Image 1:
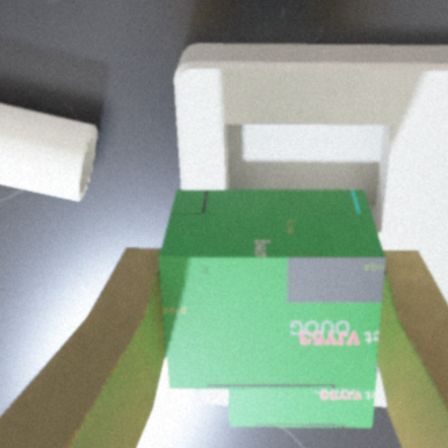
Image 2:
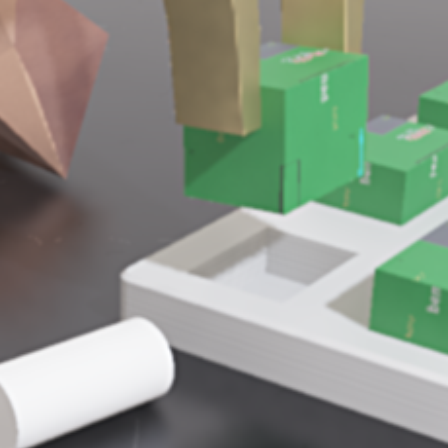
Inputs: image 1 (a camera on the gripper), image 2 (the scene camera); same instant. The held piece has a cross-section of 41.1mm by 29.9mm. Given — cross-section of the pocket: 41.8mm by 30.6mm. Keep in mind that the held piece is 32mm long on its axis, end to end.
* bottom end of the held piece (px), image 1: (270, 249)
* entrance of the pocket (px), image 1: (306, 180)
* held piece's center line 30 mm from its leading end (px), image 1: (271, 321)
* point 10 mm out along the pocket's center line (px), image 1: (307, 199)
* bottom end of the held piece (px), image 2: (276, 184)
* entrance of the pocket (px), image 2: (274, 263)
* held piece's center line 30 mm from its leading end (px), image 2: (277, 70)
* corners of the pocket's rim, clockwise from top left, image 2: (185, 272), (267, 226), (360, 253), (282, 303)
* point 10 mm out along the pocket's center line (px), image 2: (276, 229)
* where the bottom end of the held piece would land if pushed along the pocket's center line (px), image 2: (270, 277)
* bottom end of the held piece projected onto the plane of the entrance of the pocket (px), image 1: (270, 195)
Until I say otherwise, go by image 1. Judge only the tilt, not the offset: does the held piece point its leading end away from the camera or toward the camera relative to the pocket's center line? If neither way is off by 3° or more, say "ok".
away
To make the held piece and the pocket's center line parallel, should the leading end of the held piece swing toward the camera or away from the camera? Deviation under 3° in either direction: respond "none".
toward
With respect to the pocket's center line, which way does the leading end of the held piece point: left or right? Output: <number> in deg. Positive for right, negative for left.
-1.1
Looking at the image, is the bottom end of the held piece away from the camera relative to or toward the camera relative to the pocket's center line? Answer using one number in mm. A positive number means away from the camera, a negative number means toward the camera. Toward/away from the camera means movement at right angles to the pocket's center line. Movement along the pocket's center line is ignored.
3.8
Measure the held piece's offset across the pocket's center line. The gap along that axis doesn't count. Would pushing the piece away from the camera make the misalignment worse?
Yes
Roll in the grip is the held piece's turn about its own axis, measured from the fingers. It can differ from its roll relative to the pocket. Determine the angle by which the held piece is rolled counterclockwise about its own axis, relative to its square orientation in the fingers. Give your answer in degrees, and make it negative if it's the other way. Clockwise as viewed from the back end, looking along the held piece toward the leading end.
0.0
